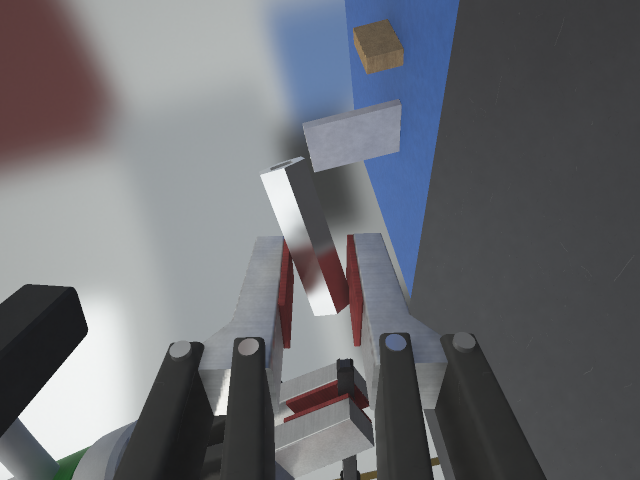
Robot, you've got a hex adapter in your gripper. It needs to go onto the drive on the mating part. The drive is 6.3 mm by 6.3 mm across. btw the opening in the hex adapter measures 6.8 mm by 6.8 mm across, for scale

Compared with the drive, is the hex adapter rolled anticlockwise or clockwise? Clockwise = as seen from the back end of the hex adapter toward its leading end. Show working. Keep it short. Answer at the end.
Across its leading end, its midline runs from (312, 311) to (350, 296)
Matched to the drive, that would run from (312, 308) to (351, 298)
So it's rolled about 15° anticlockwise
=> anticlockwise
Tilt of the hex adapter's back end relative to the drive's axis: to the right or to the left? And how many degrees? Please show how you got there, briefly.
Leading end at (331, 303)
30 mm back along its center line: (302, 223)
If it were straight, that would be at (326, 223)
The difference has a component of 24.9 px to the left
At about 3.28 px/mm, that's 24.9 / 3.28 = 7.6 mm
Its back end leans asin(7.6 / 30) = 15° that way, so its leading end points to the right
=> left, 15°
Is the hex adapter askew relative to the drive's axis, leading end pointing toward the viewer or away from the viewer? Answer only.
toward
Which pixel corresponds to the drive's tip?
(345, 363)
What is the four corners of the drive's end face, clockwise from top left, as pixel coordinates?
(337, 358), (351, 357), (352, 368), (338, 368)
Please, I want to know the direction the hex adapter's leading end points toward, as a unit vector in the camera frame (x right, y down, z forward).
[0.32, 0.89, 0.32]
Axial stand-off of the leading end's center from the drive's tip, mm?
29.3 mm
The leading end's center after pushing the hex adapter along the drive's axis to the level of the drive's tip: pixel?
(335, 366)
